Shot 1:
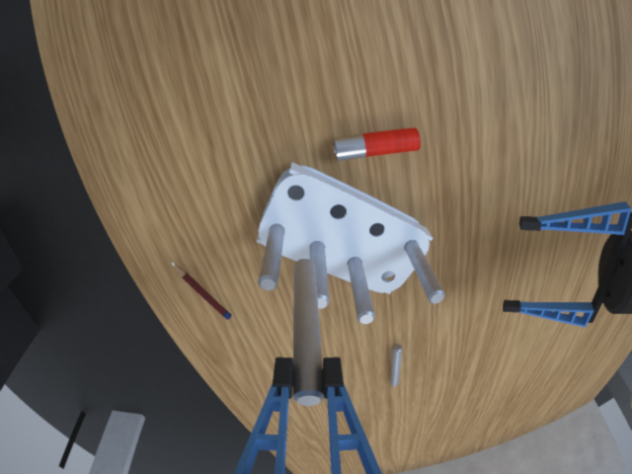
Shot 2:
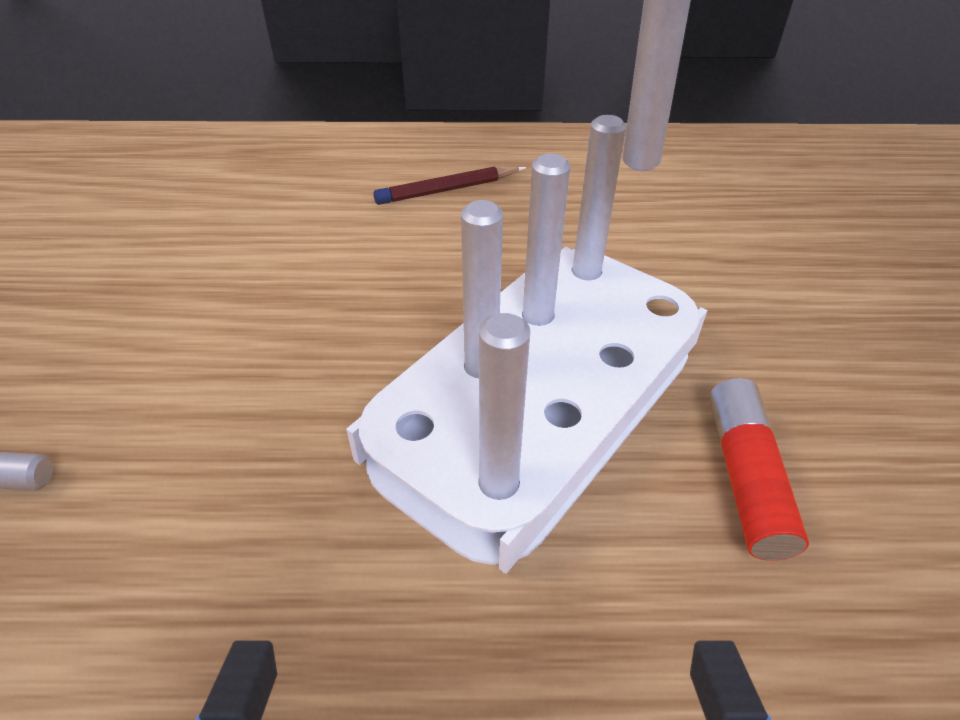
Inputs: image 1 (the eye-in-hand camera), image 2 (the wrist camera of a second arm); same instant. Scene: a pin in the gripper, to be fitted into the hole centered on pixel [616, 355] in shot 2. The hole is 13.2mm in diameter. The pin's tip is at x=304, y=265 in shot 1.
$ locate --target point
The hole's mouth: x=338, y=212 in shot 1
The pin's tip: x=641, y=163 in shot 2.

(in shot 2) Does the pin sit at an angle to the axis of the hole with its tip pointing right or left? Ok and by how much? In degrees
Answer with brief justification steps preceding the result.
Tip at x=641, y=163
30 mm back along its center line: x=655, y=73
If it were straight, that would be at x=658, y=72
The difference has a component of 3.2 px left
At about 3.38 px/mm, that's 3.2 / 3.38 = 0.9 mm
Its rear end leans asin(0.9 / 30) = 2° that way, so its tip points right
Final answer: right, 2°
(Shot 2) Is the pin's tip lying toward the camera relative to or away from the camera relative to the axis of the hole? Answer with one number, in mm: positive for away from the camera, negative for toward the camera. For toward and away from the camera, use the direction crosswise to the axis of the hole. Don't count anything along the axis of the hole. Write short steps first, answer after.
Shot 2: tip at x=641, y=163, hole at x=616, y=355
Shot 1: tip at x=304, y=265, hole at x=338, y=212
Let g be the gap along the axis, d the offset away from shot 2's camera, and s the offset to the right in shot 2
s ≈ -5.1 mm
In shot 2 it looks 64.2 mm out along the axis: 0.72 g + 0.7 d + 0.01 s = 64.2
In shot 1 it looks -25.9 mm across the axis (right is positive): -0.96 d + 0.27 s = -25.9
Solving: g = 64.4 mm, d = 25.5 mm
Final answer: 25.5
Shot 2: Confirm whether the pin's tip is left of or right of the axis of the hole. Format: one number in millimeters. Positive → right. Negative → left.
-5.1
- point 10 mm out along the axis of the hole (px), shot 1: x=339, y=218
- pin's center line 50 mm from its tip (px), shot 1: x=306, y=329
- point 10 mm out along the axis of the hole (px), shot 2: x=620, y=335
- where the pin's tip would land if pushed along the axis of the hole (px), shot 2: x=612, y=309
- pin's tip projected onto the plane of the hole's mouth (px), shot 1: x=305, y=216
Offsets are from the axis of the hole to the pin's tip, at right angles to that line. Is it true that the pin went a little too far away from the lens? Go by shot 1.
Yes
